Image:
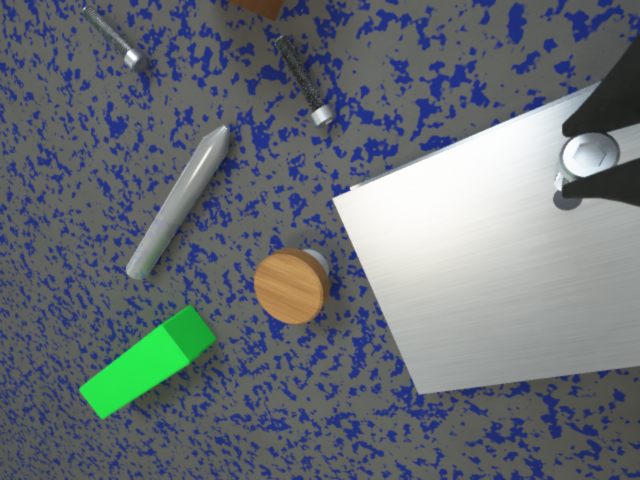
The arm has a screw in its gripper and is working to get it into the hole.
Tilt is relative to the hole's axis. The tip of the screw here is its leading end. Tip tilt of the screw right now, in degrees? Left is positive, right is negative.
-7°
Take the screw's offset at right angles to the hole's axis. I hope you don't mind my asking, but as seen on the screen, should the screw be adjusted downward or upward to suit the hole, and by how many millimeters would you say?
Downward, 6.2 mm
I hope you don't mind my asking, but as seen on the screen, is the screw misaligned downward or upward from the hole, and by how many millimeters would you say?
Upward, 6.2 mm
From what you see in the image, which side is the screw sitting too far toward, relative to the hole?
The left
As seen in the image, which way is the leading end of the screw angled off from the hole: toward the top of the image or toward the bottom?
bottom
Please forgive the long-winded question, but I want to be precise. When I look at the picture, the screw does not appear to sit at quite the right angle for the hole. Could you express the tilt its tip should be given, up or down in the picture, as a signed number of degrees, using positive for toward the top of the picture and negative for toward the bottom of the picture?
+17°
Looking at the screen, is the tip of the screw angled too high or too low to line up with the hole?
Too low
